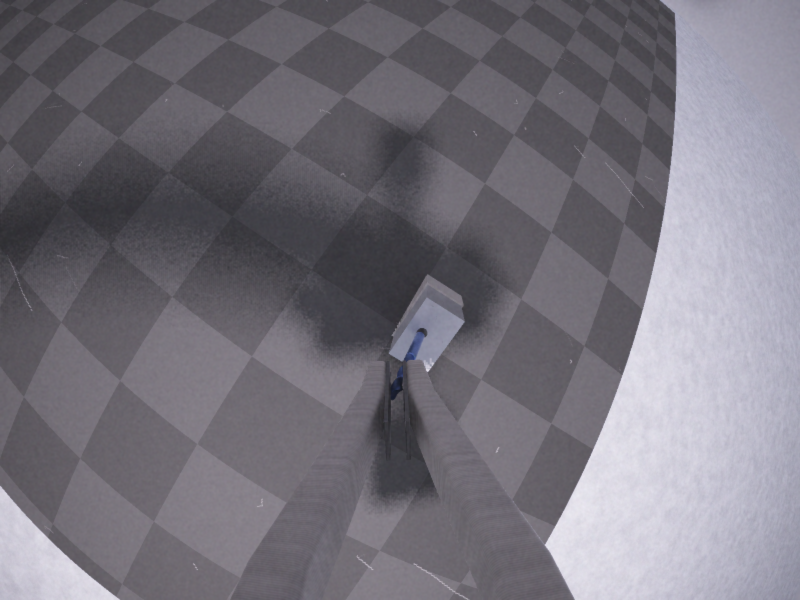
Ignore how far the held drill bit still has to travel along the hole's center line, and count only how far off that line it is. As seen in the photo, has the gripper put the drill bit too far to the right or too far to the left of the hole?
It has put it too far to the left.
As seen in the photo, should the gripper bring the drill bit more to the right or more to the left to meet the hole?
It should bring it more to the right.
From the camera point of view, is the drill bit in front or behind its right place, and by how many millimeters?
Behind, 1 mm
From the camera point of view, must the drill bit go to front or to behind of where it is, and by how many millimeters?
To front, 1 mm
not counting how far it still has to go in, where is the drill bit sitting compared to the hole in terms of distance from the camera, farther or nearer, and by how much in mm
farther, 1 mm
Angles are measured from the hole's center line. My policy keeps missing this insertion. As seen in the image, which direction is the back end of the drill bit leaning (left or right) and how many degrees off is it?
Left, 7 degrees
